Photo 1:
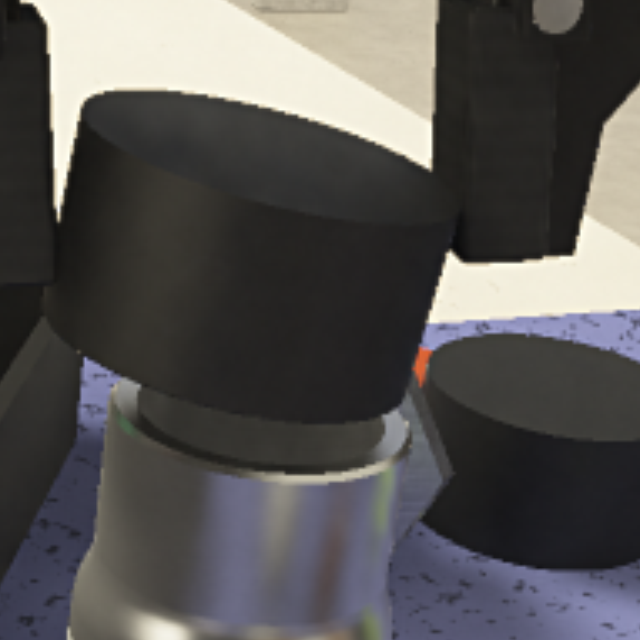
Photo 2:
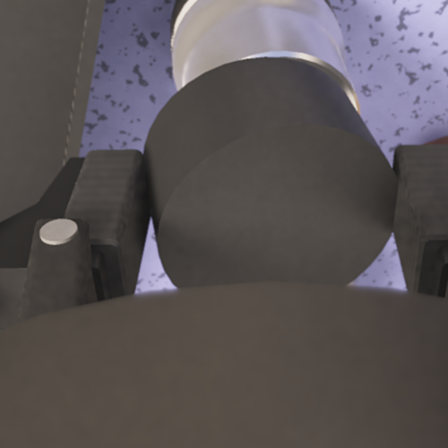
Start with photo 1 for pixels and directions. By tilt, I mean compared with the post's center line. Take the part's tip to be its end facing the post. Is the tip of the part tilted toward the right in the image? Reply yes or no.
no
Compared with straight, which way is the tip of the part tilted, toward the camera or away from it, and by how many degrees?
Toward the camera, 3°
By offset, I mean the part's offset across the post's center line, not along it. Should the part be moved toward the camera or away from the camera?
away from the camera
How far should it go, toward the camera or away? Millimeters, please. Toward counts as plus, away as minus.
-1 mm
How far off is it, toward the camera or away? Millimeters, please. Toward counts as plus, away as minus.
+1 mm
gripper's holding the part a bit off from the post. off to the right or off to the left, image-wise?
to the left
